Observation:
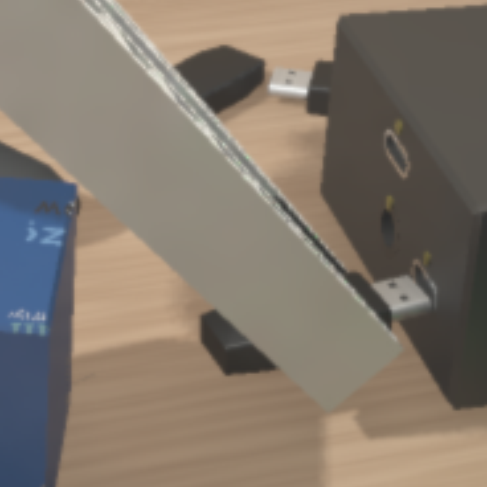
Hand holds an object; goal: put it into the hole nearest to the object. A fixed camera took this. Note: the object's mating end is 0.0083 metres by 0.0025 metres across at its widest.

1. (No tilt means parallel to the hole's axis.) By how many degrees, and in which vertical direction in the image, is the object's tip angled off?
8° up
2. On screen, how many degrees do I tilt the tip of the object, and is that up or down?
8°, down
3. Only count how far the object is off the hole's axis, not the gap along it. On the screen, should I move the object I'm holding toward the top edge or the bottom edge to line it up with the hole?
top
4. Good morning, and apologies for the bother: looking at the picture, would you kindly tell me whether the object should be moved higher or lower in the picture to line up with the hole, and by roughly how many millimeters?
Higher, by 1.1 mm
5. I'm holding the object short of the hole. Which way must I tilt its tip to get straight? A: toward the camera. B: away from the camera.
A
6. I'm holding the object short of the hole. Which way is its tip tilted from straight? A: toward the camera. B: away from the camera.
B
